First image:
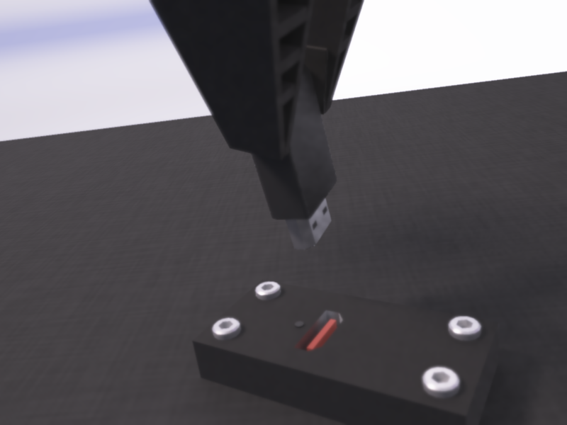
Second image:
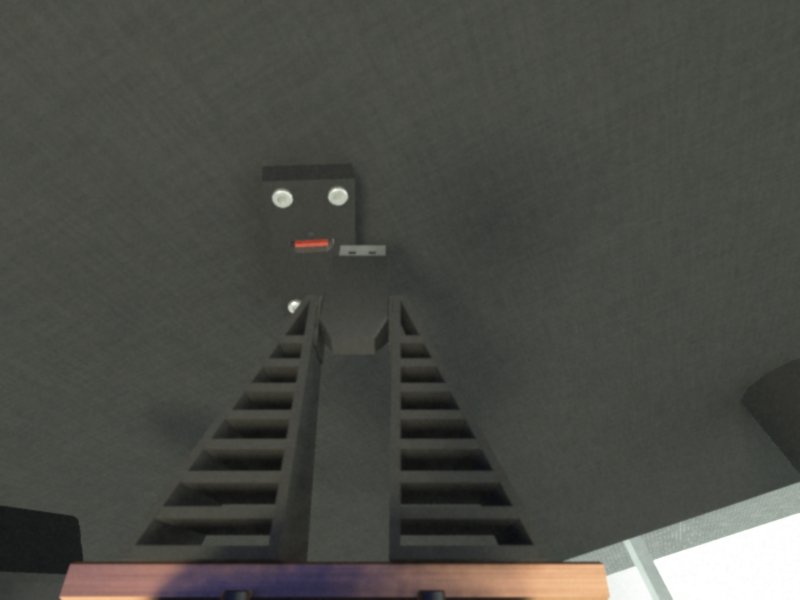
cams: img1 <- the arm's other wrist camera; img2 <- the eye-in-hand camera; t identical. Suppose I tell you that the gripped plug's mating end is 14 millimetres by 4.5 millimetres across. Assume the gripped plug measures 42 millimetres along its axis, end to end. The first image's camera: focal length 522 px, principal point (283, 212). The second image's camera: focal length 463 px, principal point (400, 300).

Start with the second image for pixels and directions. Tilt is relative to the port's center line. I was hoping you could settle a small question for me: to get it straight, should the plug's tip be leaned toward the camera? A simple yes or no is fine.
Yes

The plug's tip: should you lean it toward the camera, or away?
toward

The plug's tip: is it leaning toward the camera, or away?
away

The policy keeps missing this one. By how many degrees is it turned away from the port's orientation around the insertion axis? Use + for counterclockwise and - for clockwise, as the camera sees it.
3°

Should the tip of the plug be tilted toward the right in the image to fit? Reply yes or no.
no

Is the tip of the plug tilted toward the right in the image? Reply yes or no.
yes

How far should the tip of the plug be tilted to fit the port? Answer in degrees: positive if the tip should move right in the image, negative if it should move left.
-10°

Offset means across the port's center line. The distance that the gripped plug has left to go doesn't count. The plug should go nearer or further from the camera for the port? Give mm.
Further, 6.8 mm.

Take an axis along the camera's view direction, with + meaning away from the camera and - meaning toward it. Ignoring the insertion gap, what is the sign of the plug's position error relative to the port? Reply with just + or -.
-

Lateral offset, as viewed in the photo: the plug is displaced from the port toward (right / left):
Right
